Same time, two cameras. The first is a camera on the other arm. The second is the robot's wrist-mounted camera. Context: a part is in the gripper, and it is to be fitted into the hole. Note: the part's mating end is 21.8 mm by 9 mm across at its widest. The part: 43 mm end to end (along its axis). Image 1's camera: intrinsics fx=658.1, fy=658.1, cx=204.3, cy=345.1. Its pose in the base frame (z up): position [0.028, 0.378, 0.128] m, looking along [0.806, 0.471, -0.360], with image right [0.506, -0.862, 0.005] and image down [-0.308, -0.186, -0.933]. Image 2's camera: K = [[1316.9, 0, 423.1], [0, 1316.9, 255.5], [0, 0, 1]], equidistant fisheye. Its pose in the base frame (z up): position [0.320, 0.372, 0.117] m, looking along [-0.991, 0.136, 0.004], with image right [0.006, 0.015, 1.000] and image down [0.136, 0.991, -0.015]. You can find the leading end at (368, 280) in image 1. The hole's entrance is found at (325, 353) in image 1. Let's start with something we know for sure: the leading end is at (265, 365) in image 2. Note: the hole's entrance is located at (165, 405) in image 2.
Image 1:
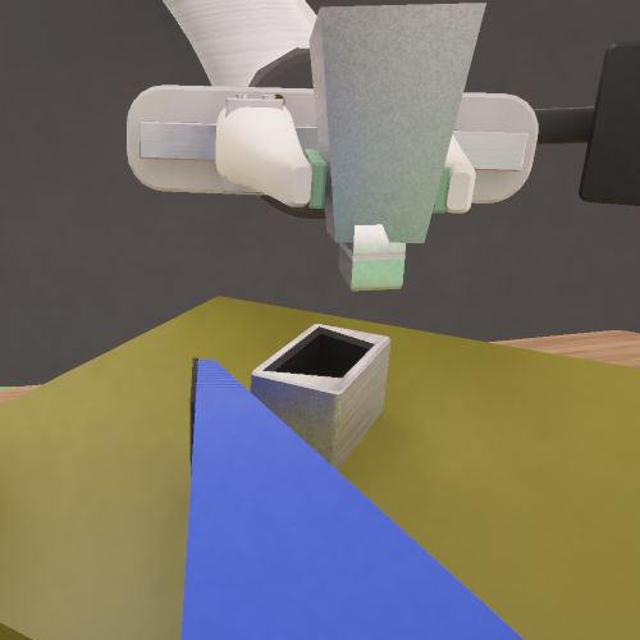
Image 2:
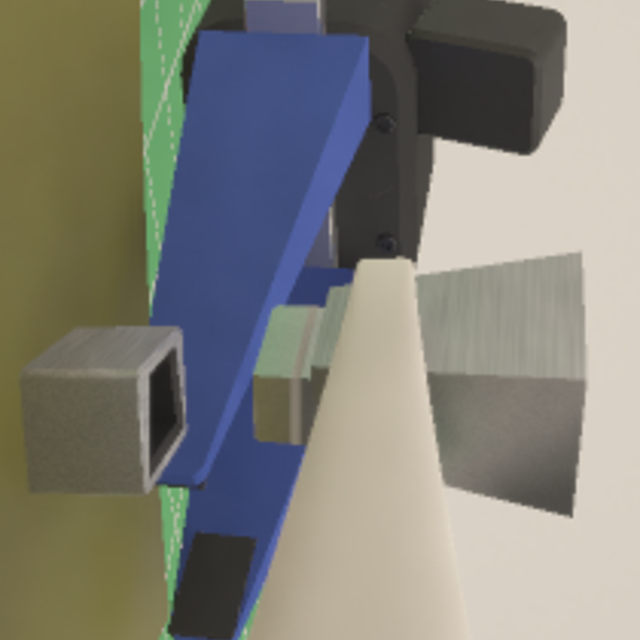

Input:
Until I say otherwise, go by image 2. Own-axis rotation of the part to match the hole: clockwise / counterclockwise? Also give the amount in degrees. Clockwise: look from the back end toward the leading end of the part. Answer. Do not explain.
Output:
Clockwise, 25 degrees
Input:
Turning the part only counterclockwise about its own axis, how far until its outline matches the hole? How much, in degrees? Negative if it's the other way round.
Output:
-25
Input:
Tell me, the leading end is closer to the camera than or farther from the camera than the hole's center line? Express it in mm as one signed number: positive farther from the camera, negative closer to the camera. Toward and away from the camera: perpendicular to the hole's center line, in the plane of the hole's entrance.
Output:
-3.9
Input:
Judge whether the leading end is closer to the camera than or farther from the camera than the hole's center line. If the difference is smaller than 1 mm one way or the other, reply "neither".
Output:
Closer
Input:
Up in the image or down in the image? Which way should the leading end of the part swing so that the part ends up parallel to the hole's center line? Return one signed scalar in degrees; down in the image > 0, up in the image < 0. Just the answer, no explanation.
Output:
4
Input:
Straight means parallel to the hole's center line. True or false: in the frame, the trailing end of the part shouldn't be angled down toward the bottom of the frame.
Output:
True
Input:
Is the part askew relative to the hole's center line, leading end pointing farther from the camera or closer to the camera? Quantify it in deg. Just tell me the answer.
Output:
Farther, 3 degrees
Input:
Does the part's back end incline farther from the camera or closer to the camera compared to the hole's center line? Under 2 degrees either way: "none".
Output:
Closer
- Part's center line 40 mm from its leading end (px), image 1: (384, 43)
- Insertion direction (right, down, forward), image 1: [-0.01, 0.93, 0.36]
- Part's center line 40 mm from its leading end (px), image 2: (556, 380)
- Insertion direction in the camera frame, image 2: [-1.00, 0.02, 0.00]
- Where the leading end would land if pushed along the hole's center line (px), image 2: (160, 365)
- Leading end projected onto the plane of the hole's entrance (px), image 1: (361, 355)
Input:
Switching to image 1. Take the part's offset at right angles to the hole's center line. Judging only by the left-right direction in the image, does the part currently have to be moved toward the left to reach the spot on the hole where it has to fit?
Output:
Yes
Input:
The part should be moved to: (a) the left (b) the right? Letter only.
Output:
a
